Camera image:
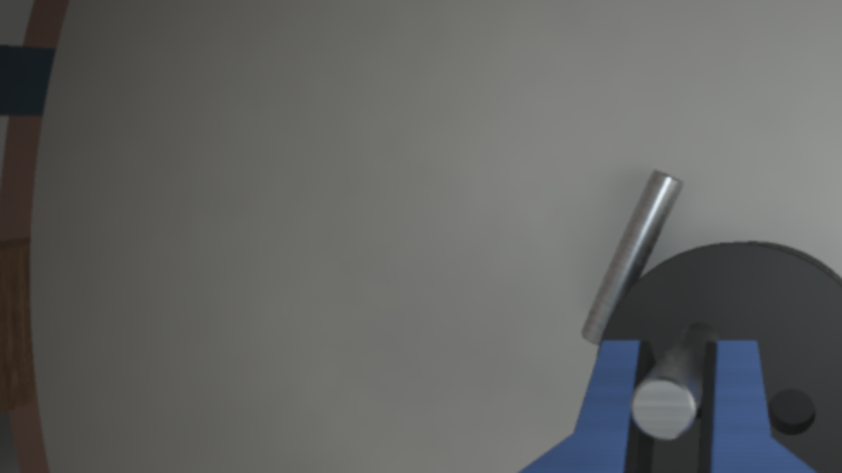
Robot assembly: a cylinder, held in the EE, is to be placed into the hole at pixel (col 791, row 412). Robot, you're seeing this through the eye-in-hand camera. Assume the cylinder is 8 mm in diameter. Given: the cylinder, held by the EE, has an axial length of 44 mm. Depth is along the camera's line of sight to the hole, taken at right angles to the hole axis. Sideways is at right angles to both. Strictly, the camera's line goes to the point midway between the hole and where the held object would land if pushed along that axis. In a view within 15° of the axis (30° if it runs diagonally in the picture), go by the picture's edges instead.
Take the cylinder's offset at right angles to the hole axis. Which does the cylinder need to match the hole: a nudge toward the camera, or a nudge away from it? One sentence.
It needs a nudge away from the camera.
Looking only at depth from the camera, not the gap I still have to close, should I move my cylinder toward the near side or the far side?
Toward the far side.
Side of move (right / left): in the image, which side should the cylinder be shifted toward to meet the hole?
Right
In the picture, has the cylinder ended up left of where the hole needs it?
Yes
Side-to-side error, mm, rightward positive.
-22 mm
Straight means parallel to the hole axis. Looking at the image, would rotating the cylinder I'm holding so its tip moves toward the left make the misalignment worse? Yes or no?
Yes
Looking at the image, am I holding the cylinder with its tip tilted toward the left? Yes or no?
Yes
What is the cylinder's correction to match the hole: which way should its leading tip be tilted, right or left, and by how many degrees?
Right, 5 degrees
